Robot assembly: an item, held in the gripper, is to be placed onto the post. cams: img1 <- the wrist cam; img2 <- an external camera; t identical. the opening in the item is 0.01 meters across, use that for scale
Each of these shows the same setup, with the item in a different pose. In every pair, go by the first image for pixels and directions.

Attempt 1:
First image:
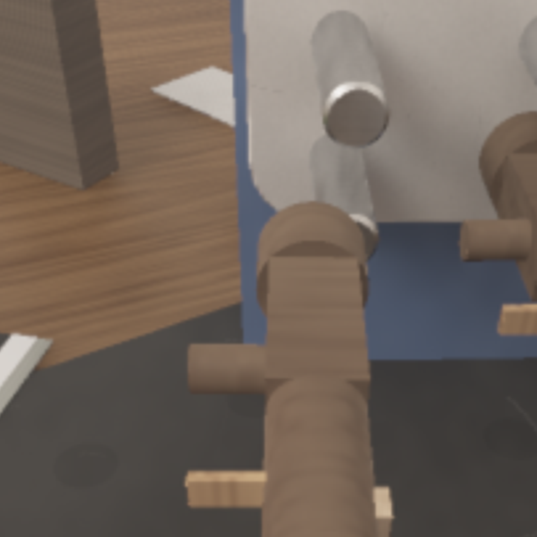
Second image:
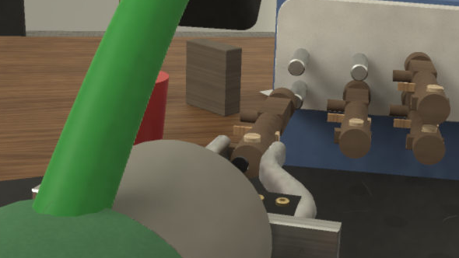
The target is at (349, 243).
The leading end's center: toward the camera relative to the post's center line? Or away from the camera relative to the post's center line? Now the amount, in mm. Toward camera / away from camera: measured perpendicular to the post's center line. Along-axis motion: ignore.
2 mm toward
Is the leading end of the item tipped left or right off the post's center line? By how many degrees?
2.2° right
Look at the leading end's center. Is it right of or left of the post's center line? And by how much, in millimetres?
6 mm left
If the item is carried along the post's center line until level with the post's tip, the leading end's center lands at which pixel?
(310, 239)
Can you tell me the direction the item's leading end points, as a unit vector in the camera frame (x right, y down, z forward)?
[-0.02, -0.72, 0.70]

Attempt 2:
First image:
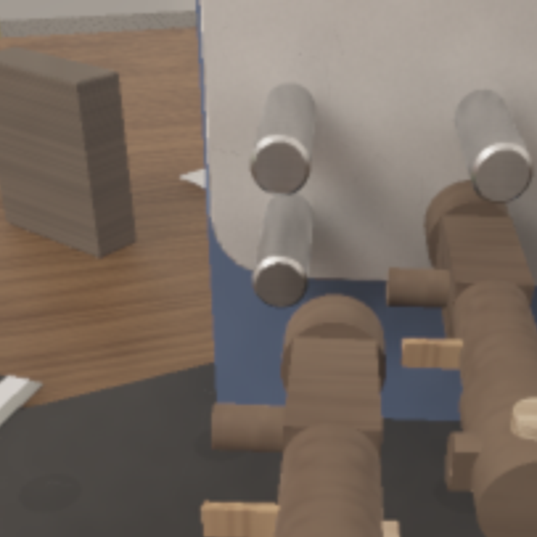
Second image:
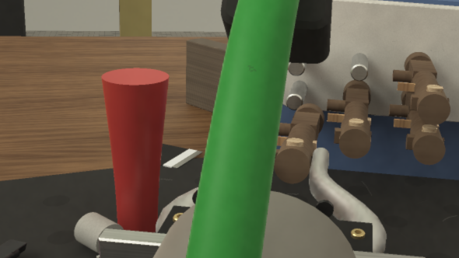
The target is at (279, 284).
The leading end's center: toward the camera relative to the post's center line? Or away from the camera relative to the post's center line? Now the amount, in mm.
4 mm away
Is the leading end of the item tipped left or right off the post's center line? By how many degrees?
0.3° right
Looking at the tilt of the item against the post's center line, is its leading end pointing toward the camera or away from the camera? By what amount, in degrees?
5.4° away
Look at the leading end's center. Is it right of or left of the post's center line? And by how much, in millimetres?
9 mm right
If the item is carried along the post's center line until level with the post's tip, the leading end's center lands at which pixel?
(334, 314)
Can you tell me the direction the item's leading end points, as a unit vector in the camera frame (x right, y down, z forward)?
[0.03, -0.56, 0.83]

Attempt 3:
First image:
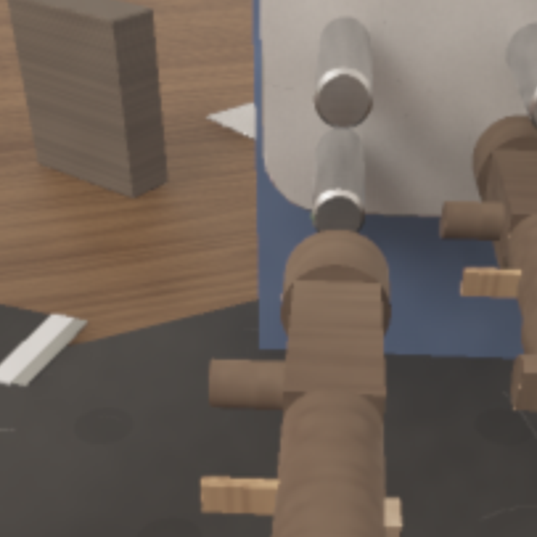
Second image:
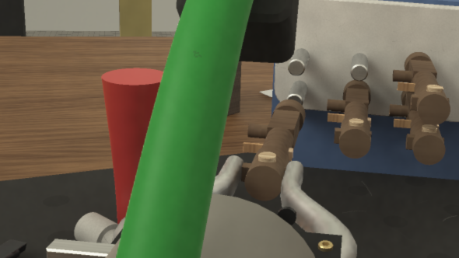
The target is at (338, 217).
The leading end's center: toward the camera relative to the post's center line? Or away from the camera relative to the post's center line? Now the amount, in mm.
0 mm
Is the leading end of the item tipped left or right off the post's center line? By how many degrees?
0.0°
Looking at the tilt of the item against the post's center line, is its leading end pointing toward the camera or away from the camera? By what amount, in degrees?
0.0°
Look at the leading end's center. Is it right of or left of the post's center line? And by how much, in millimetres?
0 mm
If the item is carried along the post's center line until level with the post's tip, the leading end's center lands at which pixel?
(338, 217)
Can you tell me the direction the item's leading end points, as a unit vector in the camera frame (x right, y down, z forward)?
[0.04, -0.67, 0.74]
